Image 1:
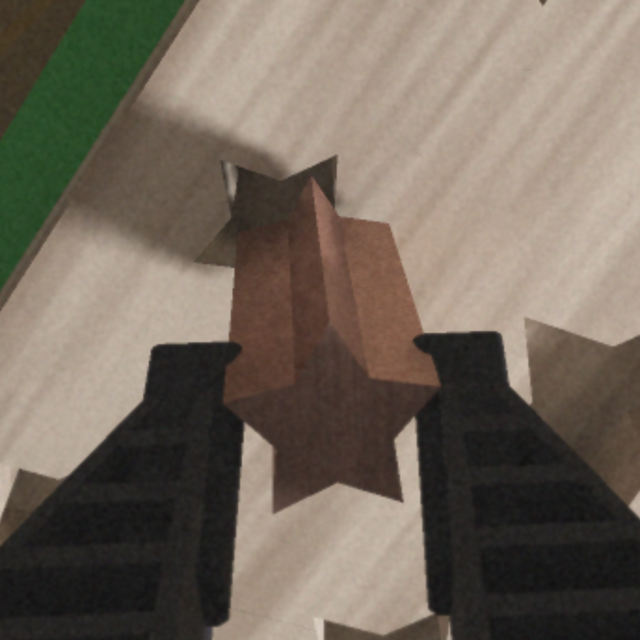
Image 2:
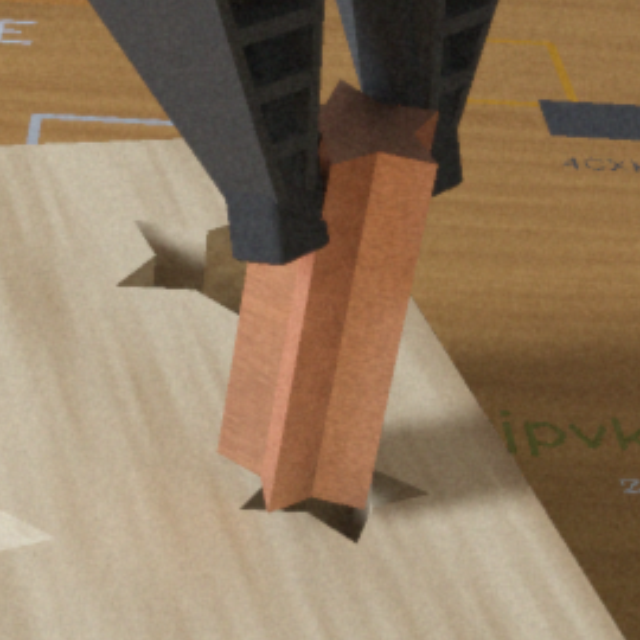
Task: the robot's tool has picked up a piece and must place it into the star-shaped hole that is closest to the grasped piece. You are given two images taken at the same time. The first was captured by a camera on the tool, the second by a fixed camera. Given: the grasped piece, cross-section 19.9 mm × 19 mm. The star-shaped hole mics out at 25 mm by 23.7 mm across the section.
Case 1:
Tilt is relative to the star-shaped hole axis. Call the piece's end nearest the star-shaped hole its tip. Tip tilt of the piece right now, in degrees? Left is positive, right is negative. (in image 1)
+2°
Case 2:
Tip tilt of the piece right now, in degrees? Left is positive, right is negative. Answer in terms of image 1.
+2°
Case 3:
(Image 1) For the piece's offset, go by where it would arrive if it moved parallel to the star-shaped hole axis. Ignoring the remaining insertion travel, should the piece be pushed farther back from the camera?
No.
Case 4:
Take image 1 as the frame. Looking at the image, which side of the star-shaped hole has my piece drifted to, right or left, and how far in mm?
Right, 4 mm
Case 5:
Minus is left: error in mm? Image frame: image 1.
4 mm
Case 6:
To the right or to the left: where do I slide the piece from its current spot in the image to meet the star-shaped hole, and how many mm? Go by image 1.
To the left, 4 mm
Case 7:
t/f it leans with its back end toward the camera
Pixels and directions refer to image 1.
true
